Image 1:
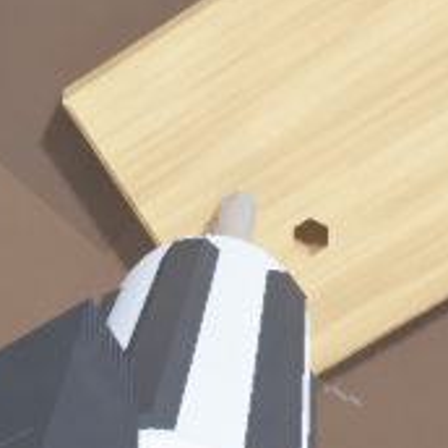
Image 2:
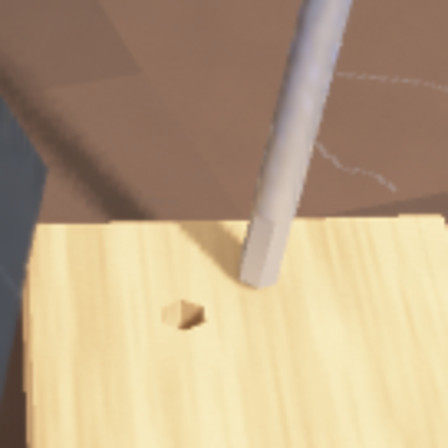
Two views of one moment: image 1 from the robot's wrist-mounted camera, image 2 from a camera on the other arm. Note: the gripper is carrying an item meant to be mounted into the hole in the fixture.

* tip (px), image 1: (238, 207)
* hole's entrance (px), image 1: (310, 237)
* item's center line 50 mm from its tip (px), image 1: (221, 281)
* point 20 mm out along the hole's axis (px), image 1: (320, 285)
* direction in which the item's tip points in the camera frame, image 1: [0.07, -0.33, 0.94]
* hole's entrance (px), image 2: (182, 315)
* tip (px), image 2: (256, 277)
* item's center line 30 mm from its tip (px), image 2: (313, 52)
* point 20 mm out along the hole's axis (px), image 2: (187, 167)
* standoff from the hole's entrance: 0 mm
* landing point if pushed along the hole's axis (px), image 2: (256, 280)
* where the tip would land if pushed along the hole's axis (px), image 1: (238, 206)
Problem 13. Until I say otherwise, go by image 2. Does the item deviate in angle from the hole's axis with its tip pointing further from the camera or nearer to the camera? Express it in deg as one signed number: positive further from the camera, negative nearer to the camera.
-1
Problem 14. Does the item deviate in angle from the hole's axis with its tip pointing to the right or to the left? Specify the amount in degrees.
left, 9°
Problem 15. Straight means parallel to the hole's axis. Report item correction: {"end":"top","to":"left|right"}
{"end":"top","to":"left"}
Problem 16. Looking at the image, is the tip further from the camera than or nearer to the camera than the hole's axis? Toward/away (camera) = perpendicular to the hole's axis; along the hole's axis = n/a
further
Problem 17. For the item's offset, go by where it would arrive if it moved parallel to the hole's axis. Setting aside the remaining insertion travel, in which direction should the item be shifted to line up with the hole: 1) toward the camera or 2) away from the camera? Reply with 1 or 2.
1
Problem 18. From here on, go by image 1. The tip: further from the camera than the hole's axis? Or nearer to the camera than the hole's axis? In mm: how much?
nearer, 6 mm
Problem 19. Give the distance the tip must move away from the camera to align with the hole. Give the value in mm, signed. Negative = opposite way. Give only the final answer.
6
